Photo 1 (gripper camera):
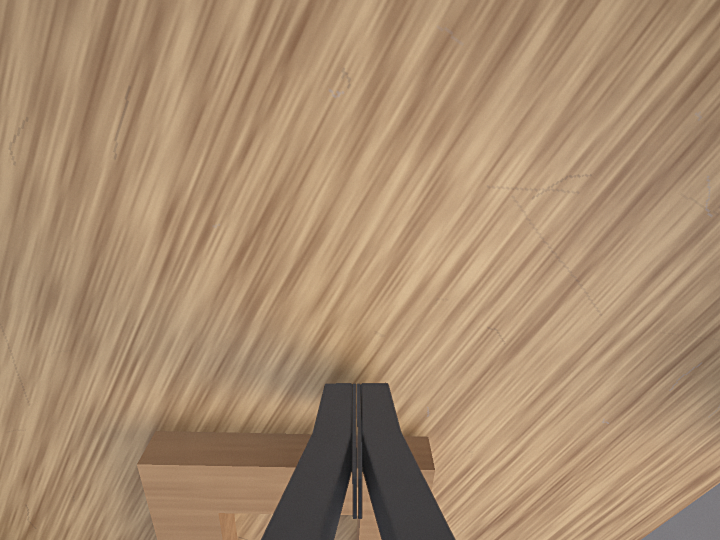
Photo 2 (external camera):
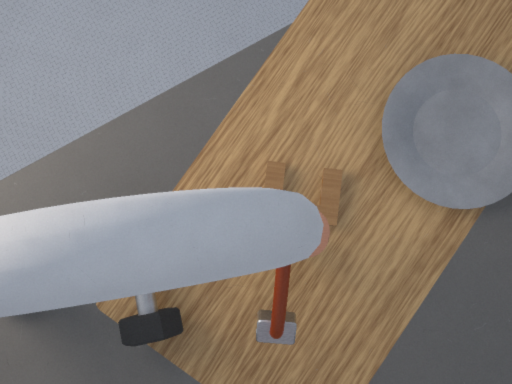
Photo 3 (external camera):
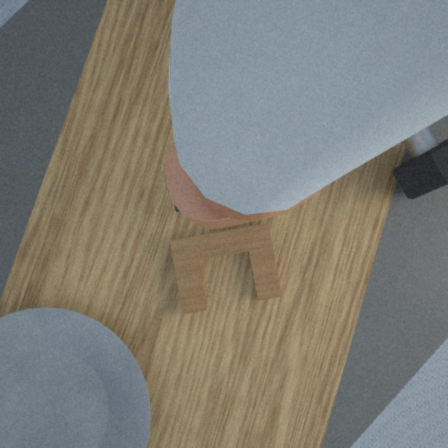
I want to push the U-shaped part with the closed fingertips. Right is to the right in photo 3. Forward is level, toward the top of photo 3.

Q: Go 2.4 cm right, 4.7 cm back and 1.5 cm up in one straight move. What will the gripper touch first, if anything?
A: The U-shaped part
